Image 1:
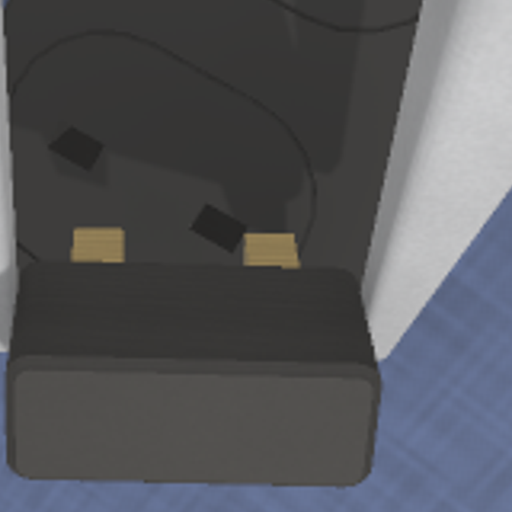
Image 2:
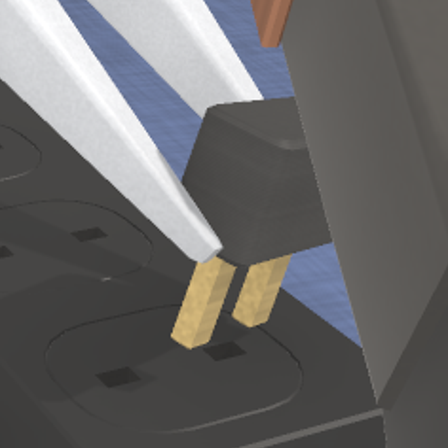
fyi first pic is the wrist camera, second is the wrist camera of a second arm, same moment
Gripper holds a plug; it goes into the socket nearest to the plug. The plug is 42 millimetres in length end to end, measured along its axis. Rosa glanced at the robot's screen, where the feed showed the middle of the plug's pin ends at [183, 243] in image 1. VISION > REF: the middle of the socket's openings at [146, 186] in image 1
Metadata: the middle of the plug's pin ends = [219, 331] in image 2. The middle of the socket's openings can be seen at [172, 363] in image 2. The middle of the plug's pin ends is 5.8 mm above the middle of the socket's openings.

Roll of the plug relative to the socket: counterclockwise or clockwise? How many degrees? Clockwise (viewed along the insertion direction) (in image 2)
counterclockwise, 23.9°
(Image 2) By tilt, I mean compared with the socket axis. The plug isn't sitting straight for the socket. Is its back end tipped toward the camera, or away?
Away
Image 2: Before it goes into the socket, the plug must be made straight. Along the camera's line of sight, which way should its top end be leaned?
Toward the camera
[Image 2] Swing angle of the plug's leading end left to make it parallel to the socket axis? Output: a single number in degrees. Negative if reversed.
-14.9
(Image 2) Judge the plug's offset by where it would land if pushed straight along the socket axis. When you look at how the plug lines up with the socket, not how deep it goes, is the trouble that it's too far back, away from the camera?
Yes
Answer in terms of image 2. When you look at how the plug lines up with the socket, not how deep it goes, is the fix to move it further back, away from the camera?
No
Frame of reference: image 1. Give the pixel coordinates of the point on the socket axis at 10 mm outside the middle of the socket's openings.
[128, 208]
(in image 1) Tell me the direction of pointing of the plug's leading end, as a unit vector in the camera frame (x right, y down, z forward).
[0.00, -0.48, 0.88]
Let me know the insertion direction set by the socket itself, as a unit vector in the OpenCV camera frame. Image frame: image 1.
[0.24, -0.32, 0.92]
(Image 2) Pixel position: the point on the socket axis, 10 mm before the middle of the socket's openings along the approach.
[175, 313]
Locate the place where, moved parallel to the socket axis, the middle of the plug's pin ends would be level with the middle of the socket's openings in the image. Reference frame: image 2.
[217, 360]
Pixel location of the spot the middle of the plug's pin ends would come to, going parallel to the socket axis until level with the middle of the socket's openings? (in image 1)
[192, 229]
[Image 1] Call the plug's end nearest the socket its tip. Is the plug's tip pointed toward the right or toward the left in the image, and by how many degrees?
Toward the left, 13.6°
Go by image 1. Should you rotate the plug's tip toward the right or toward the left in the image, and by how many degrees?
Toward the right, 13.6°
